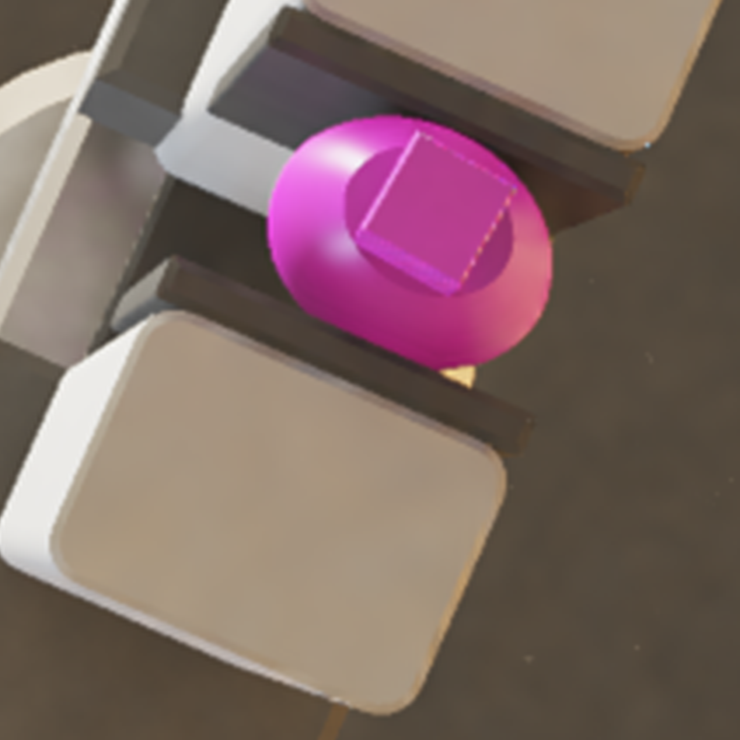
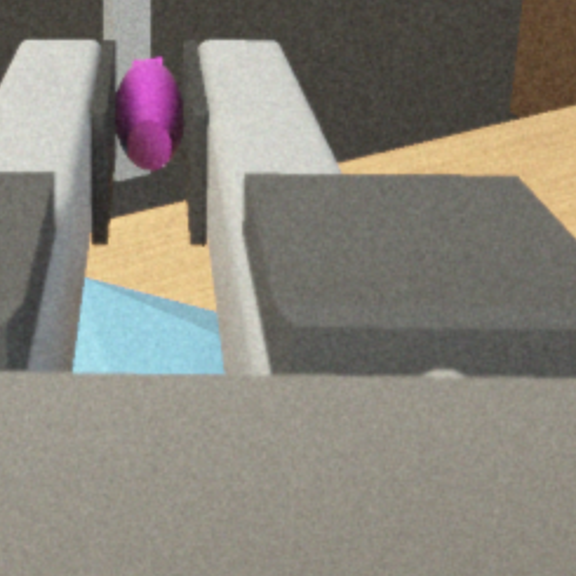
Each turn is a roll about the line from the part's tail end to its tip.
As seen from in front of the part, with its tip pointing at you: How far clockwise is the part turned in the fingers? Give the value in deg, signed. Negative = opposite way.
6
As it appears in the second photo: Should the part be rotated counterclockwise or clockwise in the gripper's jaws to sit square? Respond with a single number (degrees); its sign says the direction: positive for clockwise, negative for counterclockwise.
6
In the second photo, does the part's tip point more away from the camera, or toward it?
away
